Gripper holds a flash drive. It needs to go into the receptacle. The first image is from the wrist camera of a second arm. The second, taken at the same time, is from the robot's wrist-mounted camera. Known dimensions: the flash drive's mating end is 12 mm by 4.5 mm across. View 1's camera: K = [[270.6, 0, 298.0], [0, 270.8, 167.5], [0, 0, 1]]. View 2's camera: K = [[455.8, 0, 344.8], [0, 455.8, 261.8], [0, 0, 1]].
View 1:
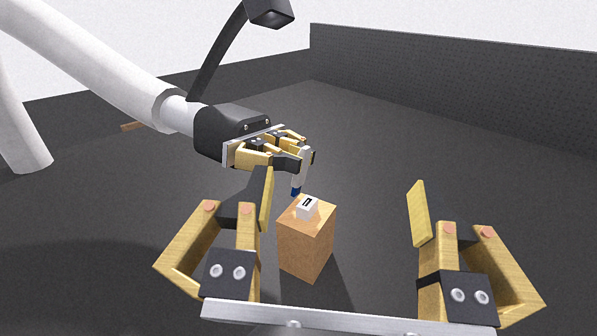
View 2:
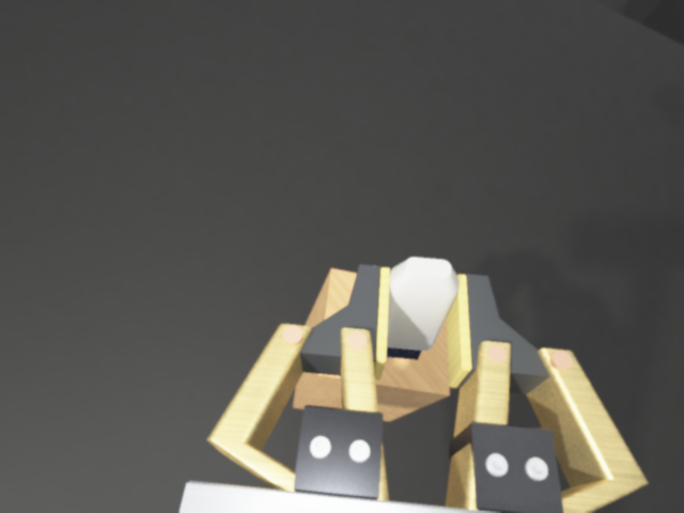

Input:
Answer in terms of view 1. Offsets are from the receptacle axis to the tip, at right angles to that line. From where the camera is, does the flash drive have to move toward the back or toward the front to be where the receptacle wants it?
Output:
front
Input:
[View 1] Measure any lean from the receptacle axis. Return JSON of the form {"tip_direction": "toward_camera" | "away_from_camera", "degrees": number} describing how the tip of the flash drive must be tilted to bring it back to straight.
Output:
{"tip_direction": "away_from_camera", "degrees": 7}
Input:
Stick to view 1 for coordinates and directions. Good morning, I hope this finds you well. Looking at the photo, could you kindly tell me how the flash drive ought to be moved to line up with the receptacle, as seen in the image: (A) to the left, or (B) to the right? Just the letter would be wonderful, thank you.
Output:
B
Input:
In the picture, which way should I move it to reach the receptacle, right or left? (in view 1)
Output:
right
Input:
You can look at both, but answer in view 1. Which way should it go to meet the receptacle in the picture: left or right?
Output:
Right
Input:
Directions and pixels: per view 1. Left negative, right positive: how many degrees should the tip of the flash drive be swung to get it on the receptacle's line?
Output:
12°
